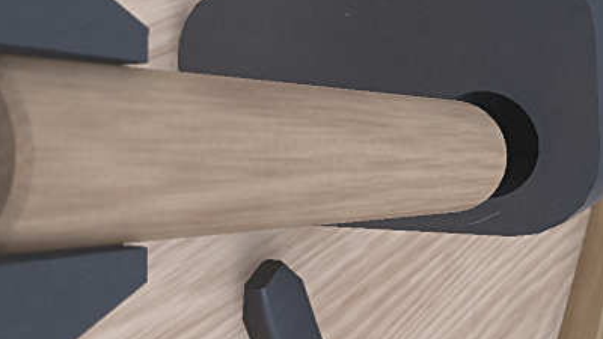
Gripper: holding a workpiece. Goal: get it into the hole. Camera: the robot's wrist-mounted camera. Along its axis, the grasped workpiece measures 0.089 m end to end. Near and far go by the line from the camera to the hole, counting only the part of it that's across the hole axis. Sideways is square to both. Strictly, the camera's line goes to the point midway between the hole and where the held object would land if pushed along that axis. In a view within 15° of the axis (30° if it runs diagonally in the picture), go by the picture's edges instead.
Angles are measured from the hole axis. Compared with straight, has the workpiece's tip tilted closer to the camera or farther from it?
Farther from the camera.
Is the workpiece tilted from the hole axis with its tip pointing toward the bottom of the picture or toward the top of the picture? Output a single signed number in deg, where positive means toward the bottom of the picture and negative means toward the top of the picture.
8
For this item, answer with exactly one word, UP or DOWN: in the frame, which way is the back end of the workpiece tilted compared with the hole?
UP
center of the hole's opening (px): [482, 145]
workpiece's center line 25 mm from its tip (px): [365, 155]
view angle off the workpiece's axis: 22 degrees
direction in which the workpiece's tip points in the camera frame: [0.67, 0.00, 0.74]
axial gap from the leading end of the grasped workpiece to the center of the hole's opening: 10.4 mm
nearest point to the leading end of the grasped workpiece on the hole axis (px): [452, 156]
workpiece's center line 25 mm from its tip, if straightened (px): [365, 189]
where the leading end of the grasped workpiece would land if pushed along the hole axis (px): [481, 145]
